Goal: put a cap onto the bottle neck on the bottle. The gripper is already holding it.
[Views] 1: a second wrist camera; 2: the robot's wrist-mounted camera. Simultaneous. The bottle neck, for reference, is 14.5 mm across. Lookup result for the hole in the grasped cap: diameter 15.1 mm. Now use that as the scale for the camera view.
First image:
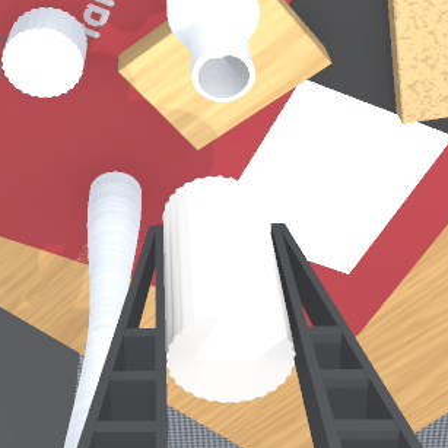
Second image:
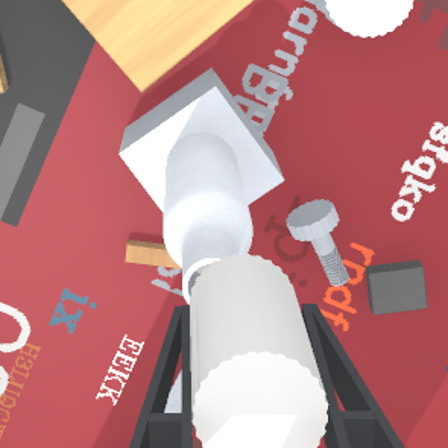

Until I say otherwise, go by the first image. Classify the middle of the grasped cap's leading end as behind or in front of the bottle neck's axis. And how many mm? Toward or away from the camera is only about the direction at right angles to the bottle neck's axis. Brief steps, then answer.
The first image: leading end at (214, 216), bottle neck at (223, 76)
The second image: leading end at (242, 303), bottle neck at (213, 287)
Let g be the gap along the axis, d the offset away from the first image's camera, and s the offset to the right in the first image
s ≈ -5.9 mm
In the first image it looks 26.5 mm out along the axis: 0.57 g + 0.82 d + 0.03 s = 26.5
In the second image it looks 3.3 mm out along the axis: 0.48 g - 0.88 d + 0.04 s = 3.3
Solving: g = 29.5 mm, d = 12.1 mm
So: behind, 12.1 mm

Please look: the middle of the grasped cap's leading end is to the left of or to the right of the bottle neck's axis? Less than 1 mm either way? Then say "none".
left
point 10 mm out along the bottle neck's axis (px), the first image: (227, 103)
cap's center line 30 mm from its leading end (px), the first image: (230, 359)
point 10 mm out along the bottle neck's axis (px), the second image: (215, 310)
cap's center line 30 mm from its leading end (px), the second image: (260, 414)
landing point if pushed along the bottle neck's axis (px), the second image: (231, 235)
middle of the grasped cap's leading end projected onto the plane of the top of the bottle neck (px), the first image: (204, 122)
